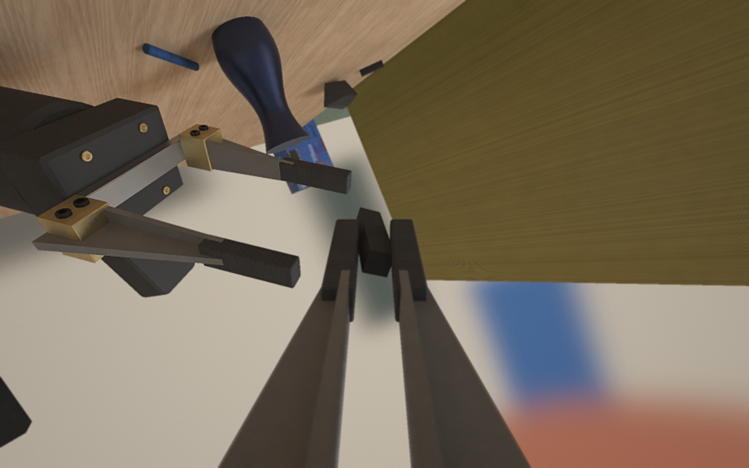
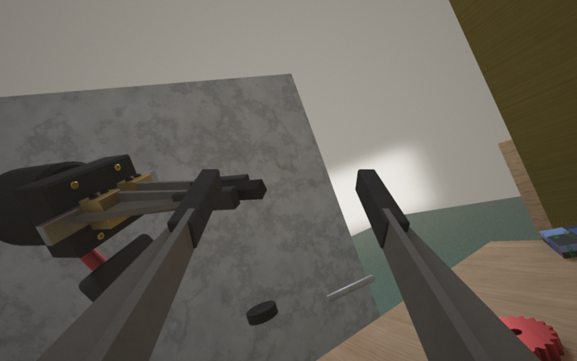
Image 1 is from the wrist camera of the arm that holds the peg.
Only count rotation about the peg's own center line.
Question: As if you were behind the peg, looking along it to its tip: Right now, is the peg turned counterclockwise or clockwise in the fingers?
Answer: clockwise
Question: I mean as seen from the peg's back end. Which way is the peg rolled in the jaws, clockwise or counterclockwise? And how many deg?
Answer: clockwise, 17.5 degrees
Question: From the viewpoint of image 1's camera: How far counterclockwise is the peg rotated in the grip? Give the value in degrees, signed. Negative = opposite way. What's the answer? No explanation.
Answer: -17.5
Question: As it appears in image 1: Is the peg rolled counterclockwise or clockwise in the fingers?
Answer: clockwise
